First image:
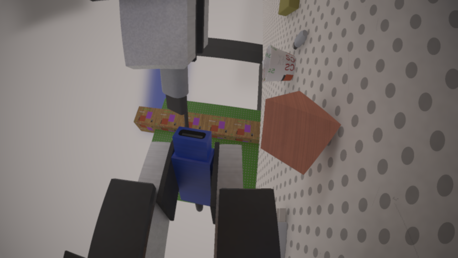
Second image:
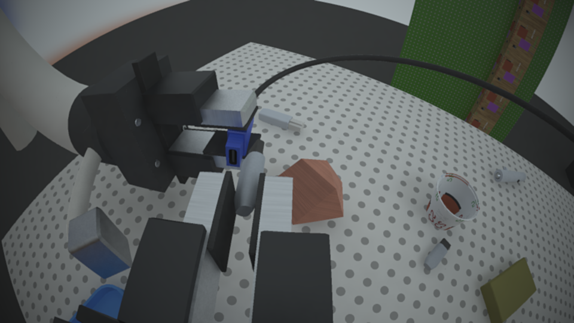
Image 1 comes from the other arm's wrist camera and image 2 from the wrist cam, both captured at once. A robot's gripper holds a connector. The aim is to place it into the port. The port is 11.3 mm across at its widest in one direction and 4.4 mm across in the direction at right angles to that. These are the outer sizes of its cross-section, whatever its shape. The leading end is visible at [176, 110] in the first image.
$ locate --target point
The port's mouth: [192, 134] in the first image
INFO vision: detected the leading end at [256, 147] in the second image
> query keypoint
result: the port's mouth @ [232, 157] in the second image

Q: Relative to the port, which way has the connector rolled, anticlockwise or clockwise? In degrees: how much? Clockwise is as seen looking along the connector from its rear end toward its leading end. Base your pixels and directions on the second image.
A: clockwise, 24 degrees
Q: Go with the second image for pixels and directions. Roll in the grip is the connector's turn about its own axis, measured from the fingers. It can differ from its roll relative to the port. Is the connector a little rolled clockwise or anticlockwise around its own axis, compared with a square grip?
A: clockwise
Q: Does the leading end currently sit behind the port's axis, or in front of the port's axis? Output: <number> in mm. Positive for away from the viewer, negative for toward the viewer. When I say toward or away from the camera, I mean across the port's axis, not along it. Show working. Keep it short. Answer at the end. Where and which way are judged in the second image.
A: The second image: leading end at [256, 147], port at [232, 157]
The first image: leading end at [176, 110], port at [192, 134]
Let g be the gap along the axis, d the offset away from the second image's camera, and s the offset to the right in the second image
s ≈ 10.3 mm
In the second image it looks -7.7 mm out along the axis: 0.73 g + 0.68 d - 0.04 s = -7.7
In the first image it looks 11.5 mm out along the axis: 0.79 g - 0.31 d + 0.52 s = 11.5
Solving: g = 2.5 mm, d = -13.4 mm
Final answer: -13.4
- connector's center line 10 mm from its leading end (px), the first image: [175, 90]
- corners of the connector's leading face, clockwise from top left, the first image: [166, 108], [172, 104], [188, 112], [181, 116]
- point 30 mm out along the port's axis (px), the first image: [187, 60]
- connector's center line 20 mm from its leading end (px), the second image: [250, 179]
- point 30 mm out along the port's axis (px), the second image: [220, 205]
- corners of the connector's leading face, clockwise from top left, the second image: [258, 138], [265, 141], [255, 155], [247, 152]
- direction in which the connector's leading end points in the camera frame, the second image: [0.05, -0.72, 0.69]
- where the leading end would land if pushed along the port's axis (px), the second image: [257, 143]
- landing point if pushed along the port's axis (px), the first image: [177, 114]
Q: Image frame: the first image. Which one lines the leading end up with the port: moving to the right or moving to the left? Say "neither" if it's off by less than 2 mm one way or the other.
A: right
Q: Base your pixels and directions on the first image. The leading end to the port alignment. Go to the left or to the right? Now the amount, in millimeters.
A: right, 5.5 mm
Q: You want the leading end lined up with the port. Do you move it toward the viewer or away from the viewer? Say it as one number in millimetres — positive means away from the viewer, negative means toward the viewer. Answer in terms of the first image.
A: -15.8
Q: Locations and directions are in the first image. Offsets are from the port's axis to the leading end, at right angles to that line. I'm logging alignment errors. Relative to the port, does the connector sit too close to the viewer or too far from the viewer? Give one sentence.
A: It sits too far from the viewer.
